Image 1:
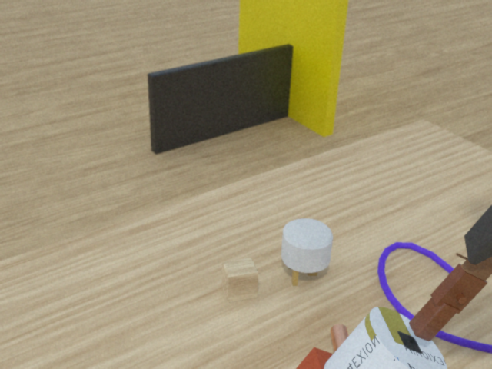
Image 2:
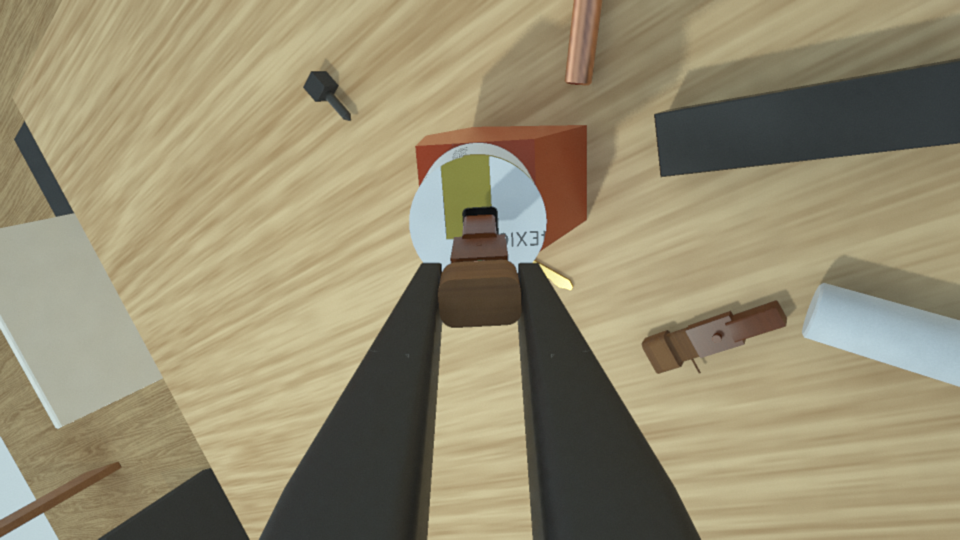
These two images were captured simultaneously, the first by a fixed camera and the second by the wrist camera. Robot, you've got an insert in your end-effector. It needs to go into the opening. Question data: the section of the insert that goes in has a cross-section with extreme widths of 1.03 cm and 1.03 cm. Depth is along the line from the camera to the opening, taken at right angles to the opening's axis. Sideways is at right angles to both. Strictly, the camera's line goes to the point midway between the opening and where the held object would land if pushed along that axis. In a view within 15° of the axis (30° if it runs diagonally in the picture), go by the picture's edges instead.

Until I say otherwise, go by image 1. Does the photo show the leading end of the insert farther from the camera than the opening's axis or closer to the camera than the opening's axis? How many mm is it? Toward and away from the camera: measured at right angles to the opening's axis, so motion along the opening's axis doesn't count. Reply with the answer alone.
closer, 0.2 mm
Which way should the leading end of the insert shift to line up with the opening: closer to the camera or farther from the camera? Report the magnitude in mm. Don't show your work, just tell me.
farther, 0.2 mm
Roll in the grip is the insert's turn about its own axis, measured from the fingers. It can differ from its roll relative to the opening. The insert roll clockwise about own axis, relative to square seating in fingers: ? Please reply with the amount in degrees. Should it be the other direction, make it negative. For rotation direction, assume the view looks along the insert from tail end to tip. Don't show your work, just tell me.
-3
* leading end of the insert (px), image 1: (418,332)
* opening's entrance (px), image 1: (409,342)
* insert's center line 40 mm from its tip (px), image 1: (470,275)
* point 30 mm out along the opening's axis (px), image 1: (447,301)
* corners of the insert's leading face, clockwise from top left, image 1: (408,322), (422,328), (429,342), (415,336)
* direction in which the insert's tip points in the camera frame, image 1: [-0.52, 0.77, 0.37]
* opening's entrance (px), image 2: (480,224)
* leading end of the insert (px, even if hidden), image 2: (480,230)
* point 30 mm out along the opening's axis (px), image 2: (480,248)
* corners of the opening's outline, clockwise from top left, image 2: (462,208), (496,206), (498,239), (465,241)
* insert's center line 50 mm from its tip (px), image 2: (480,280)
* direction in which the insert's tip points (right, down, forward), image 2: [0.00, -0.32, 0.95]
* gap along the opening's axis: 7.6 mm
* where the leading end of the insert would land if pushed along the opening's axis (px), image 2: (480,224)
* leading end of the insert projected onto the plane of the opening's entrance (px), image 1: (409,342)
